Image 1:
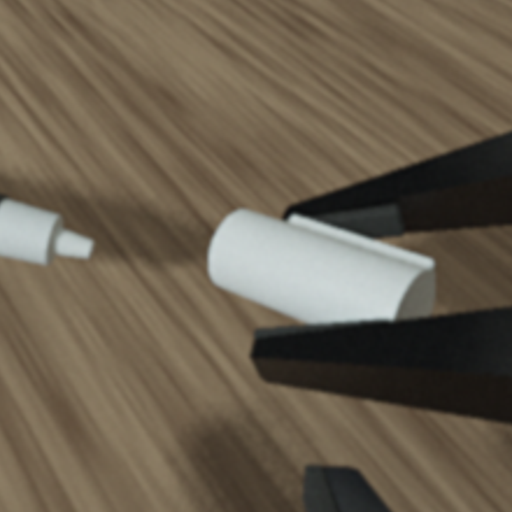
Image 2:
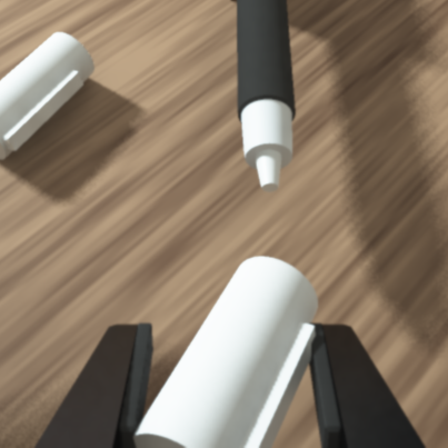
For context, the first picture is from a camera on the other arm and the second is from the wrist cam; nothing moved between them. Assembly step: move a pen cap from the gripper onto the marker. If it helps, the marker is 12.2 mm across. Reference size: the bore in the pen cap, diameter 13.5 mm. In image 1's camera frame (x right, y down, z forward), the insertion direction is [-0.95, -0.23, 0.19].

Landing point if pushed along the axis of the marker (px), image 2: [270, 160]
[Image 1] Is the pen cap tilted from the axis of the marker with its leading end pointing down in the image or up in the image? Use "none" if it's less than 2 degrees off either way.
Up
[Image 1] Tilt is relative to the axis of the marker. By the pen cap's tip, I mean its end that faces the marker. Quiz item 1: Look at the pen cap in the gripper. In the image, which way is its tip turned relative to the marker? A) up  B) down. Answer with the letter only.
A
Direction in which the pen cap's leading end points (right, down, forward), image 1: [-0.71, -0.27, 0.65]
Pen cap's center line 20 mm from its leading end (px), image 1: [322, 281]
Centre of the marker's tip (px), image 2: [269, 187]
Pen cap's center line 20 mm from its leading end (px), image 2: [230, 375]
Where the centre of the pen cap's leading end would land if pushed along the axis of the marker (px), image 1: [92, 213]
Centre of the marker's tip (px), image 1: [91, 249]
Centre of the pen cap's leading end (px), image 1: [233, 248]
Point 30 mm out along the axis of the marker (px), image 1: [229, 284]
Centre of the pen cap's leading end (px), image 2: [277, 290]
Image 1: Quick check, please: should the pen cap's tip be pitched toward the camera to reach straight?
Yes
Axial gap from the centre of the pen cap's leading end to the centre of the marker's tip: 29.3 mm
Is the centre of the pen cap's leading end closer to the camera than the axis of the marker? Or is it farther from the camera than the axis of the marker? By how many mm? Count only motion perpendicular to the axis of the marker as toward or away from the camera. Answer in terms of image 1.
7.5 mm closer
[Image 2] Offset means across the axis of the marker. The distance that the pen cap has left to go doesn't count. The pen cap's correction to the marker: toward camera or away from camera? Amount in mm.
Away from camera, 10.5 mm.
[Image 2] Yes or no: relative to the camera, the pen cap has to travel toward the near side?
No
